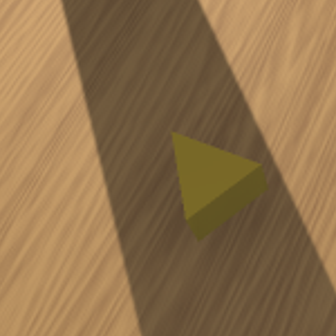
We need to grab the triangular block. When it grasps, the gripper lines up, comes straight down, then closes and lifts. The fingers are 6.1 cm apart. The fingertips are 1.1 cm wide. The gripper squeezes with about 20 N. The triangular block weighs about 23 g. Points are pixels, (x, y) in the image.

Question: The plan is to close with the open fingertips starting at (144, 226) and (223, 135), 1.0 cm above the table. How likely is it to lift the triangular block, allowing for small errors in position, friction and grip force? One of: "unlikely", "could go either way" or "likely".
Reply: could go either way
